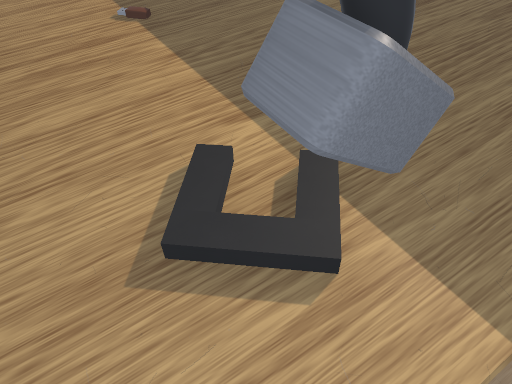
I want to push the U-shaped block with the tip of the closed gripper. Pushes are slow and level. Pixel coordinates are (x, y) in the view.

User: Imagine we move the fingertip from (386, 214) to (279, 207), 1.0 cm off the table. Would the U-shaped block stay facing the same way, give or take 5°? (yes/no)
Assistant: yes
